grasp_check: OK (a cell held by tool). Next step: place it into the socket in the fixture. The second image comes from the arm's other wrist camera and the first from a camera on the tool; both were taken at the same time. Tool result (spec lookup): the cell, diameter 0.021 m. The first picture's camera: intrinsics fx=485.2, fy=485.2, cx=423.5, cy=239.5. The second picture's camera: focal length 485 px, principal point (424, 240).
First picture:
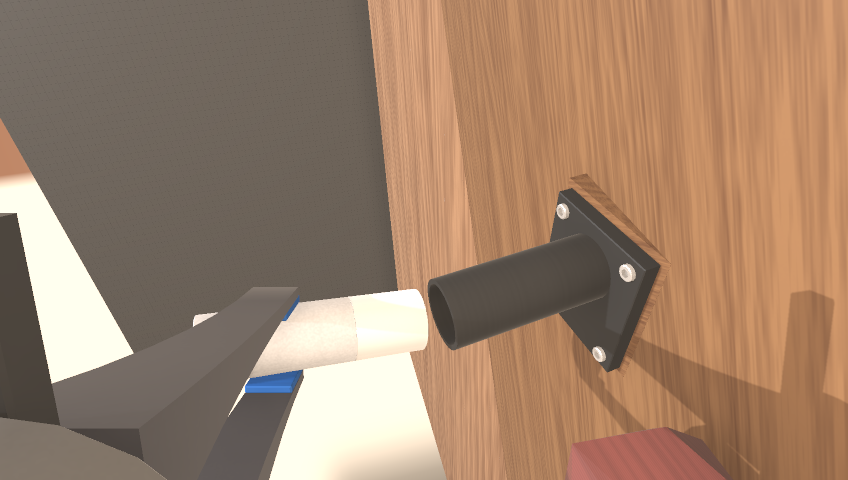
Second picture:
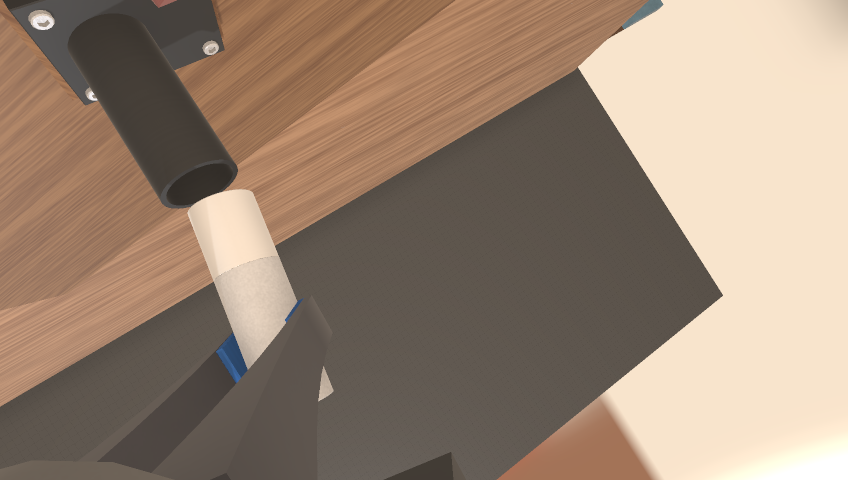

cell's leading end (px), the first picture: (418, 318)
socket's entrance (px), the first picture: (441, 314)
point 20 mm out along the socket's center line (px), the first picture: (386, 332)
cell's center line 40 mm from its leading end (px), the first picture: (300, 335)
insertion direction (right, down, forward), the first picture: [0.93, -0.26, 0.27]
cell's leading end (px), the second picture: (221, 203)
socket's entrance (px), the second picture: (200, 184)
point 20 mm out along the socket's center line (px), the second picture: (233, 235)
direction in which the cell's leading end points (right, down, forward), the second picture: [-0.41, -0.91, 0.12]
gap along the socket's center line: 7.3 mm
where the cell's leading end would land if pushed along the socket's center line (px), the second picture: (209, 185)
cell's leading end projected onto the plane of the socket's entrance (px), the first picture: (438, 312)
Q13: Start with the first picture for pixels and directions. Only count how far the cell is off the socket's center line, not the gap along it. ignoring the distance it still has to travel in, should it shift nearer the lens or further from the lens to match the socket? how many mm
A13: nearer the lens, 3.8 mm
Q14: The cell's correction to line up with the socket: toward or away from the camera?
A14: Toward
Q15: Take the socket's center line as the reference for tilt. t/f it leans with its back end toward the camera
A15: true
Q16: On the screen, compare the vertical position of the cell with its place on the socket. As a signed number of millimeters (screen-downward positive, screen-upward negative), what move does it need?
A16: +1.0 mm
